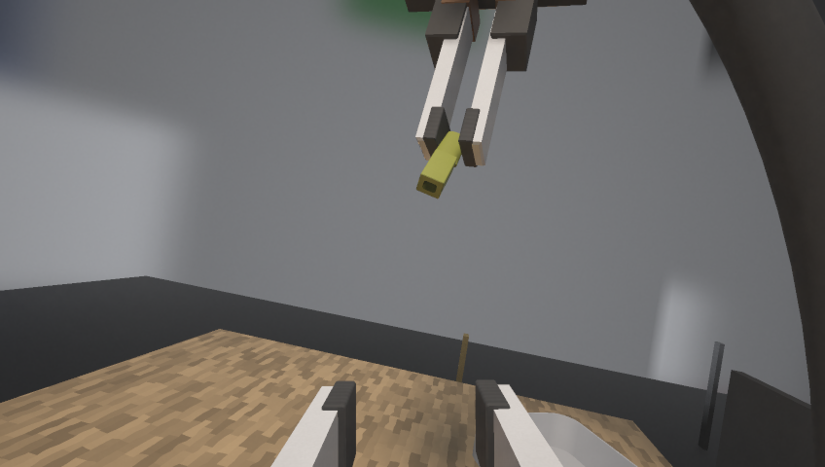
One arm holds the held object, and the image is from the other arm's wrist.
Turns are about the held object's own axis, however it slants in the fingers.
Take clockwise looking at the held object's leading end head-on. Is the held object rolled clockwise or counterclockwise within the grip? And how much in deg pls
20 degrees clockwise

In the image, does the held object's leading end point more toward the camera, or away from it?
Toward
